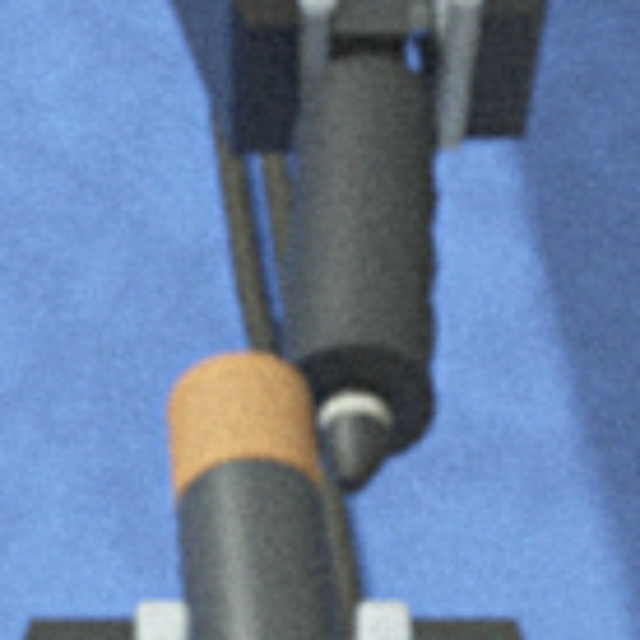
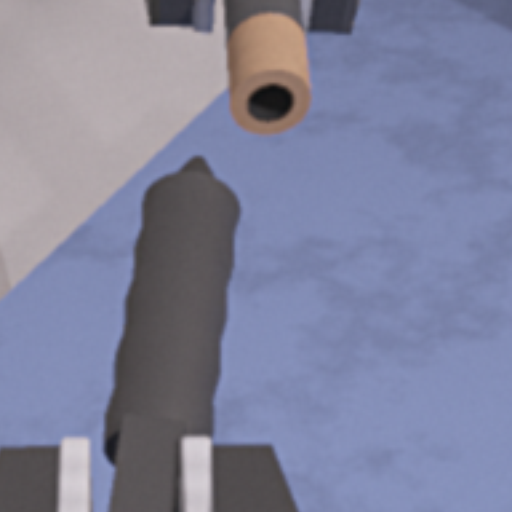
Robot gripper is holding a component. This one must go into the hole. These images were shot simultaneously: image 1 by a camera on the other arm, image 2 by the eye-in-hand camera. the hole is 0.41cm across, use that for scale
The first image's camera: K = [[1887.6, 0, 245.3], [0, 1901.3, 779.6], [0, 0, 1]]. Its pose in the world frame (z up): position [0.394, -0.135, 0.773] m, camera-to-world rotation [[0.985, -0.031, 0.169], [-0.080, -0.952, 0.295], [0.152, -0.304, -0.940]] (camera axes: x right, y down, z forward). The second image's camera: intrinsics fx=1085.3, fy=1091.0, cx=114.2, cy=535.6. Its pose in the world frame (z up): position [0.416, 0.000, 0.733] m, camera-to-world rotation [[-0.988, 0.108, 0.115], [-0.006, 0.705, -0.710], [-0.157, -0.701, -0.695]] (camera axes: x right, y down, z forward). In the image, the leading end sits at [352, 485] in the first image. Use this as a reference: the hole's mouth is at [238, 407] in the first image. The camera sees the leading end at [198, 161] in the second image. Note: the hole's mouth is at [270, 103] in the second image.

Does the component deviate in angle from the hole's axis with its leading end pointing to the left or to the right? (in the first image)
Left
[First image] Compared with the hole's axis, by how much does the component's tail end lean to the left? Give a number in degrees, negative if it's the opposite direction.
-8
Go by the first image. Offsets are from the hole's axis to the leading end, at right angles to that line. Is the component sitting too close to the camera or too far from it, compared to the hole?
Too far
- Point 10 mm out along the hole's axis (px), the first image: [223, 270]
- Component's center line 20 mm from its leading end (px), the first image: [363, 230]
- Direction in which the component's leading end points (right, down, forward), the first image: [-0.06, 0.82, -0.57]
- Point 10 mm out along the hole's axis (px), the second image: [277, 192]
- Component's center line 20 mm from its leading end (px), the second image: [171, 340]
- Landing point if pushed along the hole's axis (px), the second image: [198, 159]
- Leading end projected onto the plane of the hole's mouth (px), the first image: [353, 489]
